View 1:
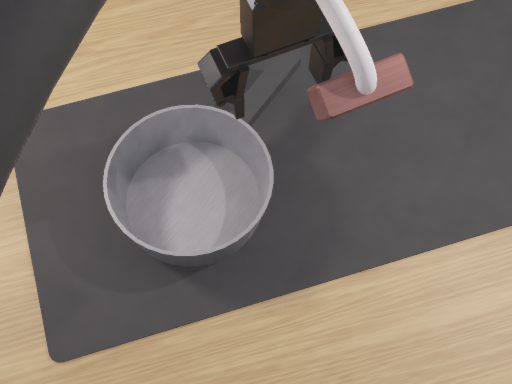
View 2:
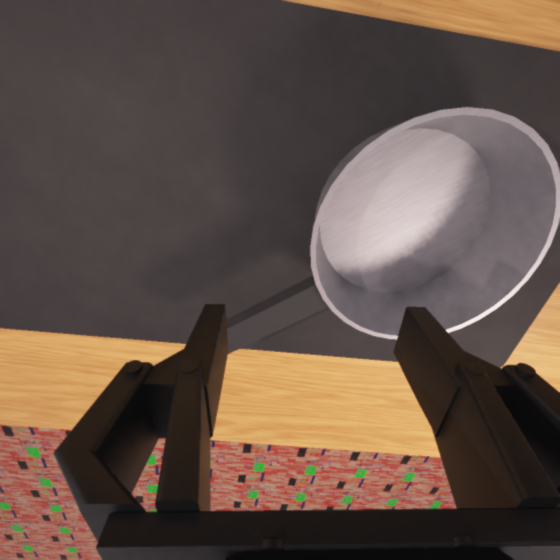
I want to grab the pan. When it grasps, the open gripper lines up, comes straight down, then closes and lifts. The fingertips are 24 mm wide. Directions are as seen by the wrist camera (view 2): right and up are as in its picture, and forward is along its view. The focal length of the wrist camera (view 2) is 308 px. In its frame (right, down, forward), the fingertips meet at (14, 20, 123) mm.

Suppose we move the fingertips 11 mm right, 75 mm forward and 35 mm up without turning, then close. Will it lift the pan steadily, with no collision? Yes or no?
No

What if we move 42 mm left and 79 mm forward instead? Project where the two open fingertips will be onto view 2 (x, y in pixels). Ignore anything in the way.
(182, 309) and (288, 311)

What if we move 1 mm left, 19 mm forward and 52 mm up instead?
(232, 209) and (381, 213)

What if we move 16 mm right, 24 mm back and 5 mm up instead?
(263, 326) and (475, 328)

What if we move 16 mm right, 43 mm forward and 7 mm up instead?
(271, 302) and (398, 304)

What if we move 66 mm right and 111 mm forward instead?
(339, 305) and (428, 306)

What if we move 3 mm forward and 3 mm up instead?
(228, 321) and (396, 323)

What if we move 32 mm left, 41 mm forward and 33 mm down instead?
(180, 379) and (310, 380)

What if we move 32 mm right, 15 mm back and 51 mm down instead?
(311, 483) and (506, 482)
